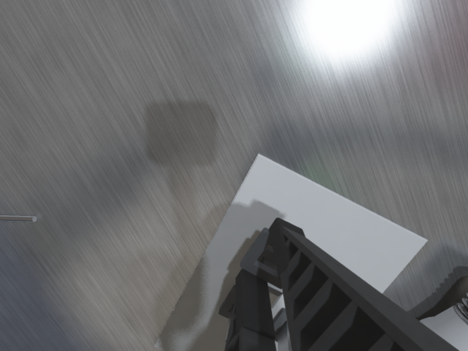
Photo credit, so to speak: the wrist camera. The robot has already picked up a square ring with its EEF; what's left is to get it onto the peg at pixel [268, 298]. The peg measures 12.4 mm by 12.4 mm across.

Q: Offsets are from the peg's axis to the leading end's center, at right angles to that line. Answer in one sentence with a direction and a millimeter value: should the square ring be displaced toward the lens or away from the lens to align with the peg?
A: It should be displaced 31.0 mm away from the lens.
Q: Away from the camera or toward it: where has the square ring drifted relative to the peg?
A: Toward it
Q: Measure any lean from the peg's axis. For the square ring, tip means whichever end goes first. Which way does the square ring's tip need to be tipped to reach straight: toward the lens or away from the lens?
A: Away from the lens, by 3°.
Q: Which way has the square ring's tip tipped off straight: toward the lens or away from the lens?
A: Toward the lens, by 3°.
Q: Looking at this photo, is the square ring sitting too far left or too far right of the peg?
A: It's sitting too far right.
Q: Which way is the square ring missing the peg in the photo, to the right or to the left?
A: It's missing it to the right.
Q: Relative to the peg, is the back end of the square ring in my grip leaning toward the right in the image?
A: No
